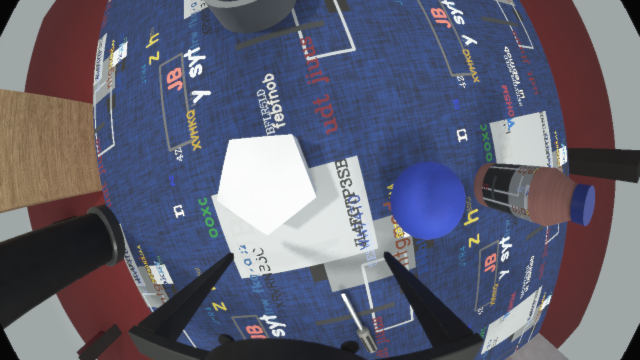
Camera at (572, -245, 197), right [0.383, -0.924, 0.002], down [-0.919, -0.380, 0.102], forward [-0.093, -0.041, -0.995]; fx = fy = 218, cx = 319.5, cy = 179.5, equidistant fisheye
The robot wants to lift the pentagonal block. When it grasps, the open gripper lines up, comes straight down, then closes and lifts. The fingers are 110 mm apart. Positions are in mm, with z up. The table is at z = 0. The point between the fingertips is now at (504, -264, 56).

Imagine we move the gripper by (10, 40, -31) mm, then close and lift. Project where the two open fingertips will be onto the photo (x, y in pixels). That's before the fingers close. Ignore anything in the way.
(210, 212) and (335, 212)

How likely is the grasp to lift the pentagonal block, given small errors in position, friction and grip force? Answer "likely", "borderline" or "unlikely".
unlikely
